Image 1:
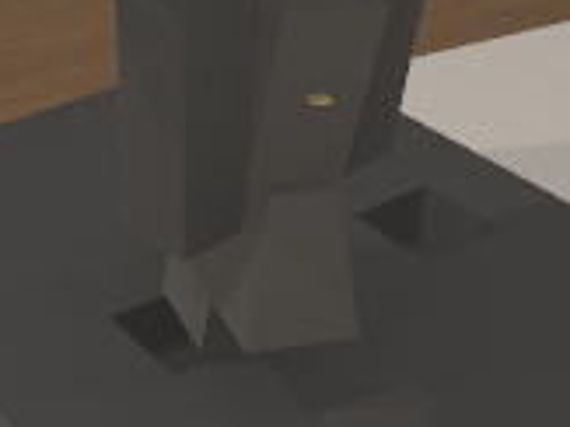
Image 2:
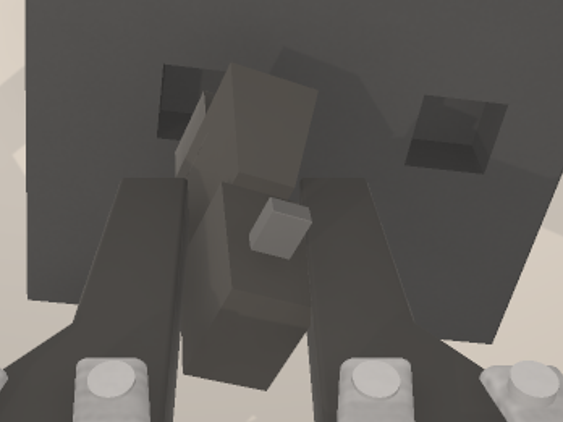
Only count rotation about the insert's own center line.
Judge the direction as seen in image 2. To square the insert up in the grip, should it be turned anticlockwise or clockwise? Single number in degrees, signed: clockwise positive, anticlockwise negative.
-23
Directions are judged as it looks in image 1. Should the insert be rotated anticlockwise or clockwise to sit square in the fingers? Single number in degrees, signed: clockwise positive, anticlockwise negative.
-23
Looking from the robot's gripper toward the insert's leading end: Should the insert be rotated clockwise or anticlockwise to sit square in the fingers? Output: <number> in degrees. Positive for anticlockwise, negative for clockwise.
23
